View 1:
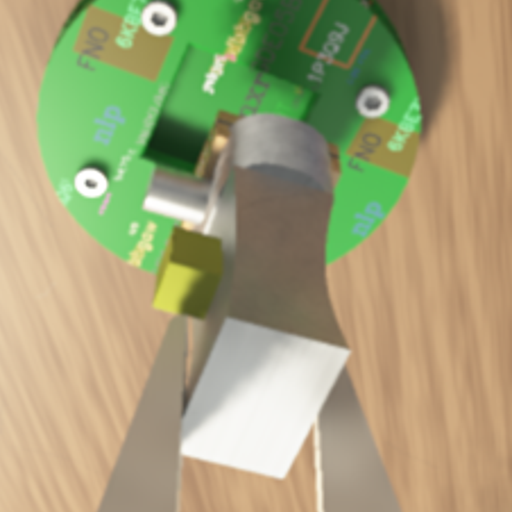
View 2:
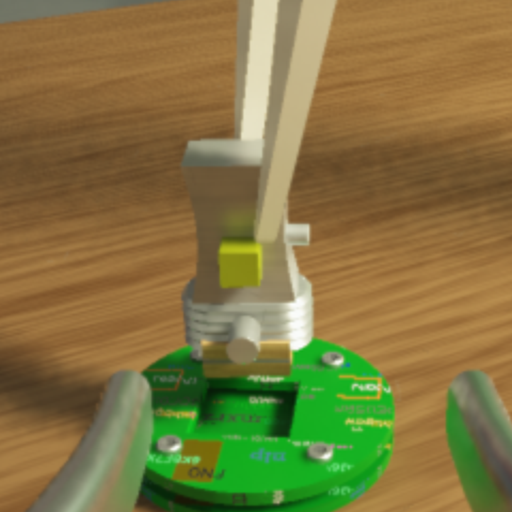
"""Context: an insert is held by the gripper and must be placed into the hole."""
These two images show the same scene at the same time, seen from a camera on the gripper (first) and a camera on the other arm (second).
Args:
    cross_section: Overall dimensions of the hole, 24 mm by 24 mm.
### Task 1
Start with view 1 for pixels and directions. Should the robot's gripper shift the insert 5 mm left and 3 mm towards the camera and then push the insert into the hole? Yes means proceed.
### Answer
No. Twist the insert 5 degrees clockwise, as seen from its tail end. Then make that move, and guide it straight in.
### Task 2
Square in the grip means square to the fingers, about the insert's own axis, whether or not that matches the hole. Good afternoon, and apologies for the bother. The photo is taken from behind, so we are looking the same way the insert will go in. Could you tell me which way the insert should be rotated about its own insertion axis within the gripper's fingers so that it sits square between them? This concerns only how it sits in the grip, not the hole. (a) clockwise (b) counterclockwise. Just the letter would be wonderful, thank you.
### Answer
b
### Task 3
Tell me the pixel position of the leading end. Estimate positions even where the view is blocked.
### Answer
[258, 175]
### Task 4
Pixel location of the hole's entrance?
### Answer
[228, 126]
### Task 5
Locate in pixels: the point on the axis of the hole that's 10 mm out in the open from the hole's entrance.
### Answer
[227, 156]
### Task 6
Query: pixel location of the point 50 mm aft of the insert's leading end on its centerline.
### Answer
[256, 380]
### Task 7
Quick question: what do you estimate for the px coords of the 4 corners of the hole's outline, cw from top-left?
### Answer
[190, 45], [317, 95], [262, 199], [141, 156]
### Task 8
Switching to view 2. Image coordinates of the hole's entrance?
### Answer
[245, 405]
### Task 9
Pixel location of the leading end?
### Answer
[250, 354]
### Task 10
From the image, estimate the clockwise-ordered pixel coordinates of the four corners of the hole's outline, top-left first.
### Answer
[207, 376], [298, 380], [288, 436], [188, 431]
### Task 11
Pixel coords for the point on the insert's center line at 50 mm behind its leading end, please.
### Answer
[239, 168]
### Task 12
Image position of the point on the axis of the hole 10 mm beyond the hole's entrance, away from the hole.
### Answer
[243, 371]
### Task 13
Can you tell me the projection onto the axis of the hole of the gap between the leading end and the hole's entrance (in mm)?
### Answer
11 mm
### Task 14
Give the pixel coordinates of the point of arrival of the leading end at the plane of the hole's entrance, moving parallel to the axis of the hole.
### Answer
[252, 391]
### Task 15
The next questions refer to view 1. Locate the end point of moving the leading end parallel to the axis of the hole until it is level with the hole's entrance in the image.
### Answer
[258, 141]
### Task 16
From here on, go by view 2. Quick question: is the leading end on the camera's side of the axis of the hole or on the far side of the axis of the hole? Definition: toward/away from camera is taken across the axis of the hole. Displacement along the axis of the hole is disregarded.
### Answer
Far side
